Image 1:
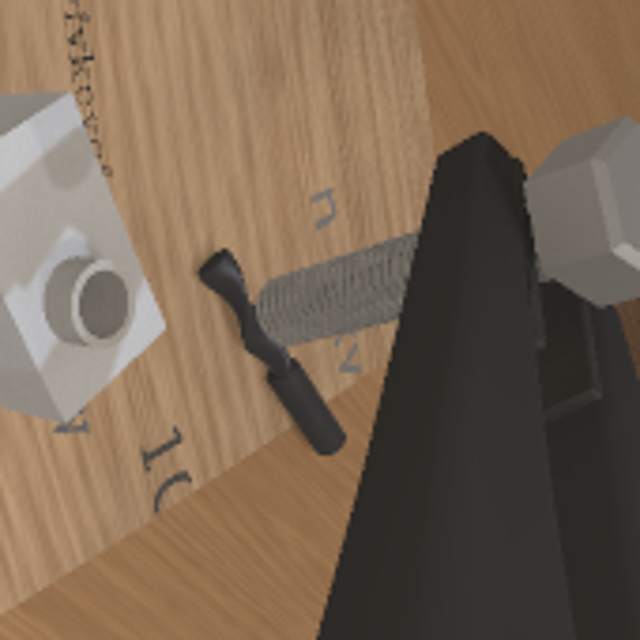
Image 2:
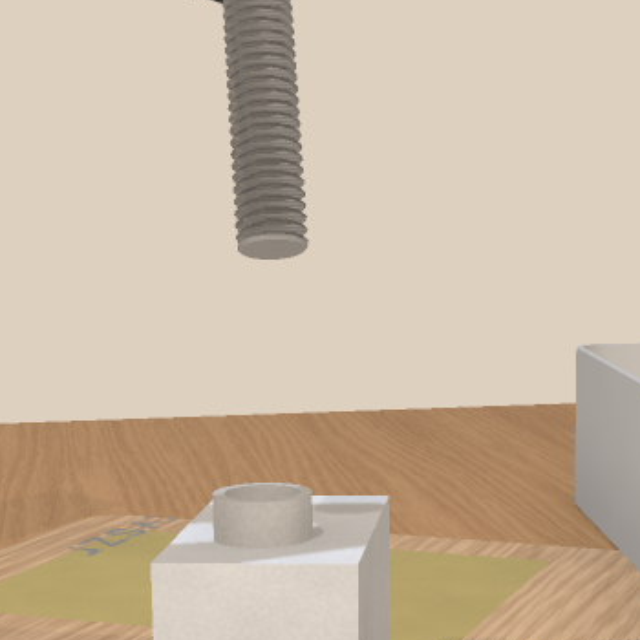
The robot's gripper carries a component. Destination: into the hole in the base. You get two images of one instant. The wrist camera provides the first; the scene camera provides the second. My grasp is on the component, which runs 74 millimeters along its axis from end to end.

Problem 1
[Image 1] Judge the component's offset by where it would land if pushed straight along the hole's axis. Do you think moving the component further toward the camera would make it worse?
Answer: No

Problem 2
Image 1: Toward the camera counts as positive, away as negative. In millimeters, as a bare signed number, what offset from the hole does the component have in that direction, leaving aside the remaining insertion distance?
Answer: -1.4

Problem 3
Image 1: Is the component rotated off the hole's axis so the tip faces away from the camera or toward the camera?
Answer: Away

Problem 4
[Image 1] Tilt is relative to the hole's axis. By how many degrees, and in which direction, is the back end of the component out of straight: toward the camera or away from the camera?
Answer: 17°, toward the camera

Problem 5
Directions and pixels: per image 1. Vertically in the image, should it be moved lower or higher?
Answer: Lower

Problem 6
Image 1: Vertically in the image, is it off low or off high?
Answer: High
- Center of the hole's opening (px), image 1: [104, 304]
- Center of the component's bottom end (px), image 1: [284, 311]
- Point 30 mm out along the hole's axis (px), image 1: [227, 318]
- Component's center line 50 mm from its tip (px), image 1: [507, 246]
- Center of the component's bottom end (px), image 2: [272, 249]
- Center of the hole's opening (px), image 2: [262, 492]
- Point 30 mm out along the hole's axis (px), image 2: [258, 315]
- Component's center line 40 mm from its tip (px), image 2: [258, 24]
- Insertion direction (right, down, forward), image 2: [-0.01, 0.99, 0.17]
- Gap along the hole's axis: 40.8 mm
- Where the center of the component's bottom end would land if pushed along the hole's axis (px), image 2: [277, 491]
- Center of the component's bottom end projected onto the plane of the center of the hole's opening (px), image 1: [110, 293]
